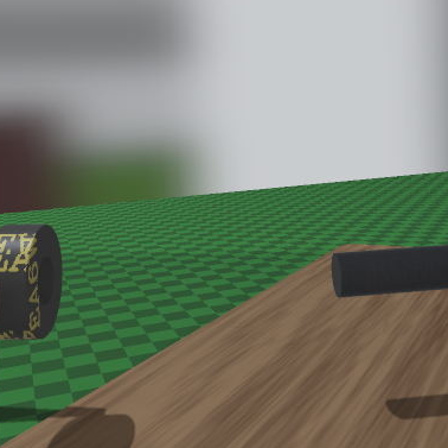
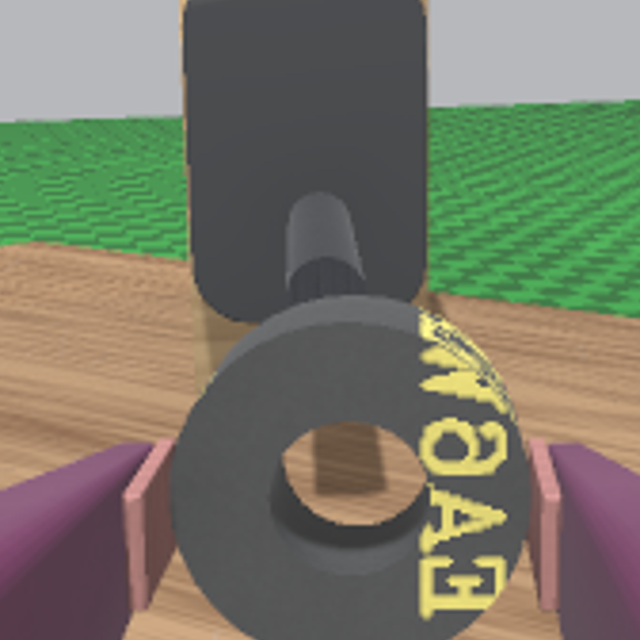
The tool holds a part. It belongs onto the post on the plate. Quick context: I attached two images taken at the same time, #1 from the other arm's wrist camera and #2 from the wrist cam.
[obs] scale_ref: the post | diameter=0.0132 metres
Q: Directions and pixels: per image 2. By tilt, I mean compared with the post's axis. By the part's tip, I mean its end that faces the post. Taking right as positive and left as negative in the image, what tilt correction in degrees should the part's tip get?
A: -6°

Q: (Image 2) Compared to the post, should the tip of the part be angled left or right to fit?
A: Left.

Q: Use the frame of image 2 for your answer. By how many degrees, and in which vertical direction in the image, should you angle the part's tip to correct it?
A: 2° up

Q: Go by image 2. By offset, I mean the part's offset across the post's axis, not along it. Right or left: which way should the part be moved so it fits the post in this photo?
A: left

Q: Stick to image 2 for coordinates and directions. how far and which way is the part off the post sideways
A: 1.2 mm right

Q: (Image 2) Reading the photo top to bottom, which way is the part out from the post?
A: Toward the top
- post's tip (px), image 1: (336, 275)
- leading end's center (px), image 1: (45, 280)
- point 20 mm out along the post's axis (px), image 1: (270, 280)
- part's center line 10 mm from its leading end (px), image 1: (10, 281)
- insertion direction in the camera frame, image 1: [0.99, -0.06, 0.10]
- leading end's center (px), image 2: (356, 456)
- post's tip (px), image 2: (326, 296)
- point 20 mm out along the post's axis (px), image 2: (329, 329)
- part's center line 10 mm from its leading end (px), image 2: (350, 494)
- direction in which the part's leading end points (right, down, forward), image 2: [0.00, -0.19, 0.98]
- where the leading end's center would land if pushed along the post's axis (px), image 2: (333, 265)
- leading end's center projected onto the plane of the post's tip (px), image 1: (336, 259)

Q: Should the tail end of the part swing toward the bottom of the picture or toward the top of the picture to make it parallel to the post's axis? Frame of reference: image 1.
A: down

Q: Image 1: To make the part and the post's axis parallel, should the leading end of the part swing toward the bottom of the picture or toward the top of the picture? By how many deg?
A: 3° up
